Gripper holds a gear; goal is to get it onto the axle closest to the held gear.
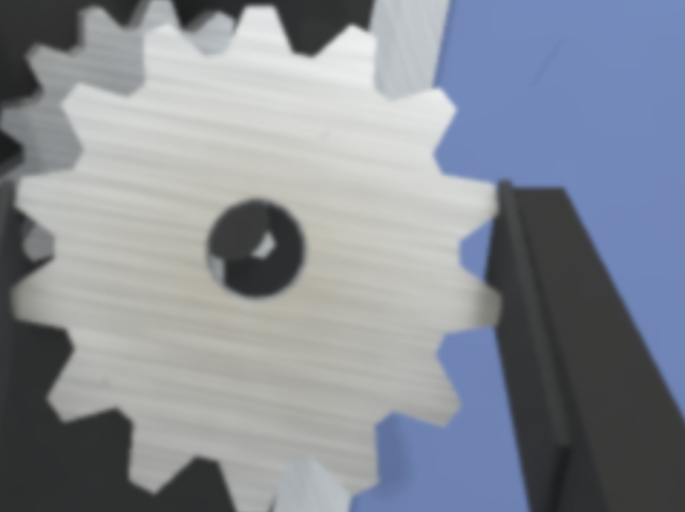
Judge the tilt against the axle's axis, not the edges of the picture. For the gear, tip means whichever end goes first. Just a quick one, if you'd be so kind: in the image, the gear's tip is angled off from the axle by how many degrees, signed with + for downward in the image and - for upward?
+12°

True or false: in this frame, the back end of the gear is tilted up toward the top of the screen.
True

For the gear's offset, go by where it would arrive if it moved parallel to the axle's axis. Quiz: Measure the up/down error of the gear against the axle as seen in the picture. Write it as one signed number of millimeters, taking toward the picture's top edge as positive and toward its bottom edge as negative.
-0.8 mm

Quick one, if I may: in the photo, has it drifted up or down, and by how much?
Down, 0.8 mm

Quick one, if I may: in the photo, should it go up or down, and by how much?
Up, 0.8 mm

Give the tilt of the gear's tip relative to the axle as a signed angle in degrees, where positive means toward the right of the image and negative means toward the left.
+13°

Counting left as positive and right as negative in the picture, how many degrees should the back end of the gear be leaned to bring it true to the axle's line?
-13°
